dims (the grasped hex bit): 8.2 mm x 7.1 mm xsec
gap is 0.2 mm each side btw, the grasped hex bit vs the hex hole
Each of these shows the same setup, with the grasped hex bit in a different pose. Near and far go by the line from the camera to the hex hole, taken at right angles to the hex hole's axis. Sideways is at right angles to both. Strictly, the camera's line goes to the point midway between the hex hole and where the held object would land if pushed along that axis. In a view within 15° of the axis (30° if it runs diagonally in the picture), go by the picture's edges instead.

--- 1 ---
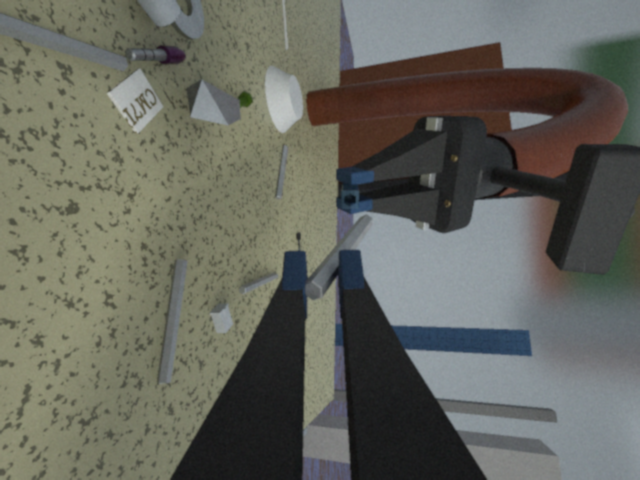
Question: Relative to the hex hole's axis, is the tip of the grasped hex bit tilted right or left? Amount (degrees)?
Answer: 16° right

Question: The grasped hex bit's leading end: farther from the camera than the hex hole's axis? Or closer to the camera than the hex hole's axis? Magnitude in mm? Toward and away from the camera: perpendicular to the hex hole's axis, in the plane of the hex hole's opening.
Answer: 5.4 mm farther

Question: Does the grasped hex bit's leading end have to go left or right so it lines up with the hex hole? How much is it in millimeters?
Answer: 9.0 mm left

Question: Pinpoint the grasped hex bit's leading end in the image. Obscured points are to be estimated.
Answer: x=366, y=220

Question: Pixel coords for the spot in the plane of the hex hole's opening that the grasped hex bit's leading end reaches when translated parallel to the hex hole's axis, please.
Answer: x=364, y=207

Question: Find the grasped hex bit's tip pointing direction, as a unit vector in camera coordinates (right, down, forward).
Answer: [0.37, -0.37, 0.85]

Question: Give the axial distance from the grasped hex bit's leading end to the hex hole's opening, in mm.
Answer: 24.2

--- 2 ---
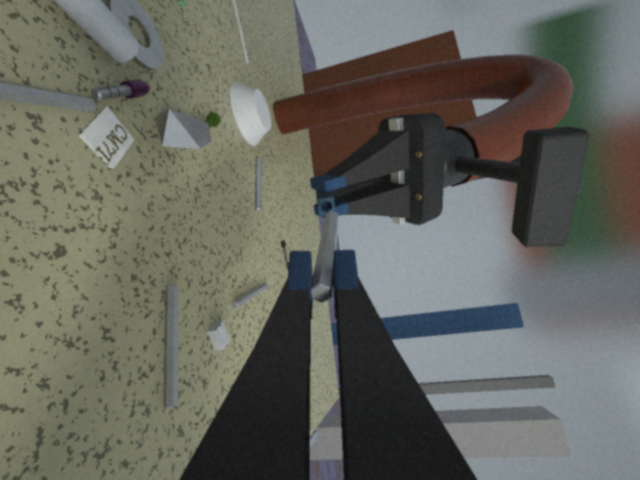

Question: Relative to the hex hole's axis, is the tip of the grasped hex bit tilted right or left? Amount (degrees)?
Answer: 5° right

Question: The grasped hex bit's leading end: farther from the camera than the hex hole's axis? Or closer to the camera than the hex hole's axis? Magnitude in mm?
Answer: 3.1 mm closer

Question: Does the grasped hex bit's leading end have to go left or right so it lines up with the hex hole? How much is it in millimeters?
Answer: 3.0 mm left

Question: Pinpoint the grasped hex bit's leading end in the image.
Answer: x=332, y=217

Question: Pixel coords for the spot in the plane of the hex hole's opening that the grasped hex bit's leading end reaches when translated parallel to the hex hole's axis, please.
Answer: x=330, y=201

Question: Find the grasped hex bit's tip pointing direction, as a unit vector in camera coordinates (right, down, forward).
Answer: [0.09, -0.41, 0.91]

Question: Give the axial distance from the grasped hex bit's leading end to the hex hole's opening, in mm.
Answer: 29.6

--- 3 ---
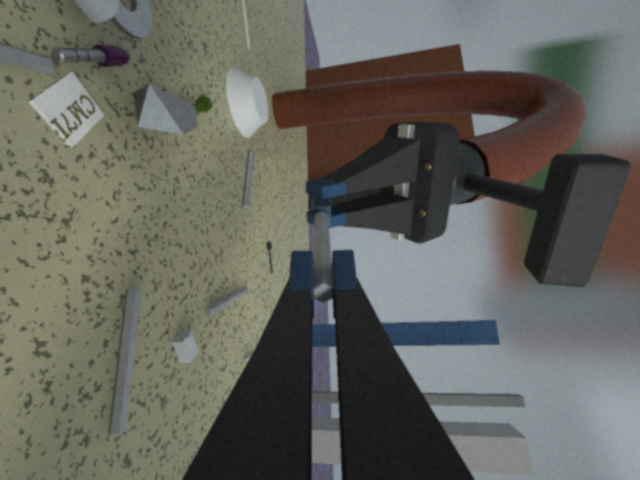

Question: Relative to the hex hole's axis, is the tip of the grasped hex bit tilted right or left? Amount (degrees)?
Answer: 0°

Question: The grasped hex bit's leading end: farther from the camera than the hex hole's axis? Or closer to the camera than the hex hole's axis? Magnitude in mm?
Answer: 0.1 mm closer

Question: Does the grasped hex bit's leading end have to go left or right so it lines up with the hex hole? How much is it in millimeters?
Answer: 0.0 mm

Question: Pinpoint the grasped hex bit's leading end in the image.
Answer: x=321, y=217

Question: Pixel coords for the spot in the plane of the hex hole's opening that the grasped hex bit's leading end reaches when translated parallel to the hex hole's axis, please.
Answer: x=321, y=216

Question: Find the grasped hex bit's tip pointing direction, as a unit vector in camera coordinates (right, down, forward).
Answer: [0.00, -0.40, 0.91]

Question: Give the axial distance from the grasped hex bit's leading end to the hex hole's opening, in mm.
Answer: 1.7

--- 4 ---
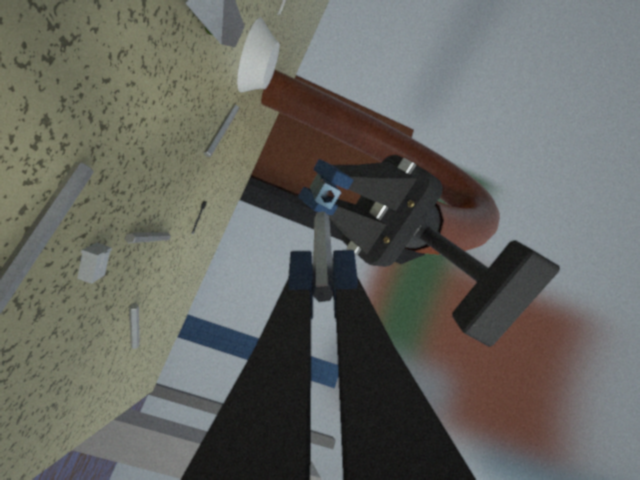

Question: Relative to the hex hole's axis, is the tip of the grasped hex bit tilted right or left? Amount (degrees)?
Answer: 7° right

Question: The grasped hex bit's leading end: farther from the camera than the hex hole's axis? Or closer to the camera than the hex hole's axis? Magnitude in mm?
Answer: 7.5 mm farther

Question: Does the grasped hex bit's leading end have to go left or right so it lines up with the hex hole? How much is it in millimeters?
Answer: 8.2 mm right

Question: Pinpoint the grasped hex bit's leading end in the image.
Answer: x=321, y=217

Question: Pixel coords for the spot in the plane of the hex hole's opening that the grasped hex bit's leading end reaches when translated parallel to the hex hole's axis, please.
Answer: x=320, y=213

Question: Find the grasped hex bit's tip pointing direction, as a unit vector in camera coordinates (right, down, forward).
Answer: [0.00, -0.40, 0.91]

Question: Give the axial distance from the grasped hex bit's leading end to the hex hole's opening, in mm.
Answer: 6.4

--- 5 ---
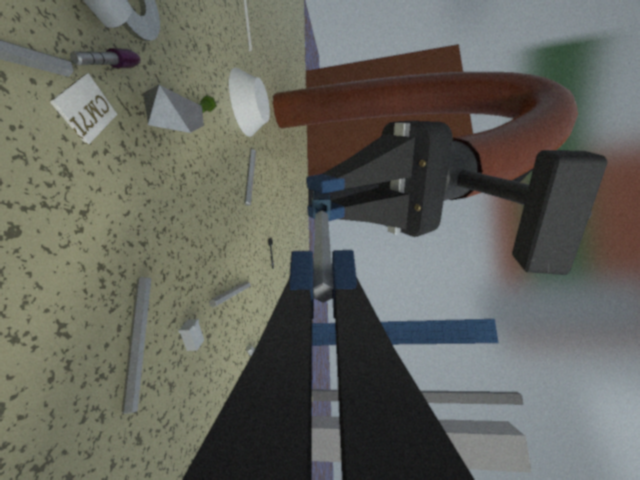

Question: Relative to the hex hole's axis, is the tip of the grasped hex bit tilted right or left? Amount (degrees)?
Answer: 0°

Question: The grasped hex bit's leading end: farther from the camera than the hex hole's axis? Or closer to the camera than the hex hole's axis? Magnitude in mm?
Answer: 0.0 mm

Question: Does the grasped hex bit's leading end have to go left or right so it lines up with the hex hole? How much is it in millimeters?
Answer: 0.0 mm

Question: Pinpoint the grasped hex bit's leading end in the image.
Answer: x=321, y=217

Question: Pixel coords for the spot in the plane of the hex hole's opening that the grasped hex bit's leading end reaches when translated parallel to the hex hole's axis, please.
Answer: x=321, y=209

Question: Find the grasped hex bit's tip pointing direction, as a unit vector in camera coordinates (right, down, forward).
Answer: [0.00, -0.40, 0.91]

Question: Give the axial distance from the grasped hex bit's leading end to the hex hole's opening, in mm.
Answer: 14.3

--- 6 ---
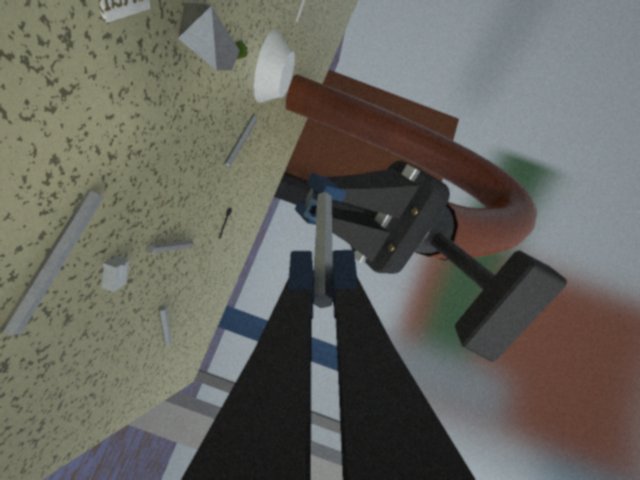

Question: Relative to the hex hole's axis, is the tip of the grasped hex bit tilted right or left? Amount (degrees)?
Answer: 1° right

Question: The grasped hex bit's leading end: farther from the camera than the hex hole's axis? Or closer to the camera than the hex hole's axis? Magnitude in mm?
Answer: 10.6 mm closer

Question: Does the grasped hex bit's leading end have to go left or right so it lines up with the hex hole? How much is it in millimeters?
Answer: 4.8 mm left

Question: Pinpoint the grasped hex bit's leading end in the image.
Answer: x=324, y=198

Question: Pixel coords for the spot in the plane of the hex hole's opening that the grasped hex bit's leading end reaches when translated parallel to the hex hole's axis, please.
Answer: x=324, y=193

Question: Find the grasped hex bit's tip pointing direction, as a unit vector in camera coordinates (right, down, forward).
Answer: [0.02, -0.57, 0.82]

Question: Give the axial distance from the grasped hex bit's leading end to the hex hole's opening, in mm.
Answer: 9.2

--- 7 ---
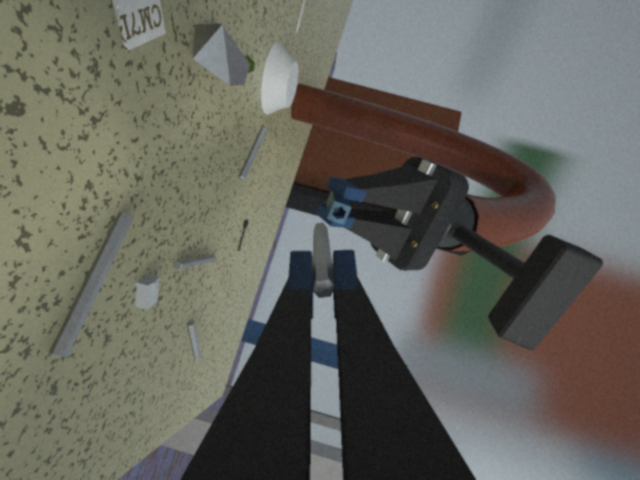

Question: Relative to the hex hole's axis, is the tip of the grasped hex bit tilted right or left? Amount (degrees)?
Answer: 1° left

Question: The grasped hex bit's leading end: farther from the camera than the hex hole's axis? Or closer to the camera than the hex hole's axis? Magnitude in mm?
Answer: 4.8 mm farther

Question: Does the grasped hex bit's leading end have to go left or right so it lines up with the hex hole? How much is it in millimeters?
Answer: 11.8 mm right

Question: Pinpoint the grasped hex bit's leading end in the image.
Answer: x=320, y=228

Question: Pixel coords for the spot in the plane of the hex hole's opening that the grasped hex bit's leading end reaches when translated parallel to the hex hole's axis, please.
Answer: x=320, y=222

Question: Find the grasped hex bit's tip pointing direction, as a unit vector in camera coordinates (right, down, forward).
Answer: [-0.01, -0.30, 0.95]

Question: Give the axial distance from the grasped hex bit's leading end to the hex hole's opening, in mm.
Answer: 9.7

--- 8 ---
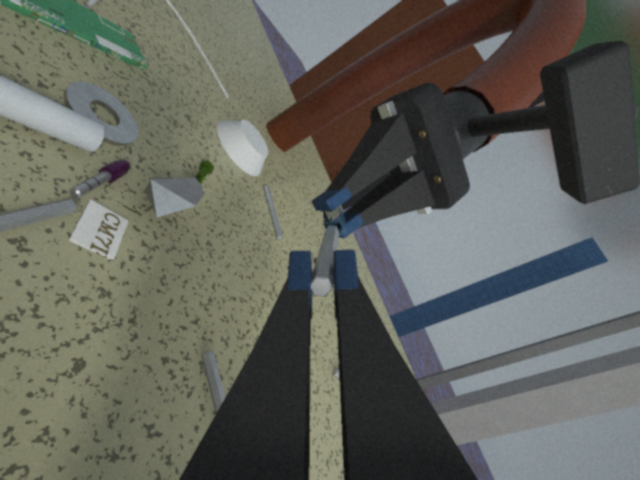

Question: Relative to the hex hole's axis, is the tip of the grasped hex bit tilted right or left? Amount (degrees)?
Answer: 4° right

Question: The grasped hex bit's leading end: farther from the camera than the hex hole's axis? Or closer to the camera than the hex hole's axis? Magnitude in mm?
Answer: 0.2 mm farther

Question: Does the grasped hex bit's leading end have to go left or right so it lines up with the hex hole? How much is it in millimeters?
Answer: 2.3 mm right

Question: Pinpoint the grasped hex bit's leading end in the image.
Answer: x=331, y=231

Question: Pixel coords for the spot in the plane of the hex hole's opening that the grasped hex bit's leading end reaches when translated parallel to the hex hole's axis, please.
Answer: x=331, y=229

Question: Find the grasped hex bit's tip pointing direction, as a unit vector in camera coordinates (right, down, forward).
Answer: [0.09, -0.27, 0.96]

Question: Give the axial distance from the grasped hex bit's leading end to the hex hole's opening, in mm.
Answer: 3.9
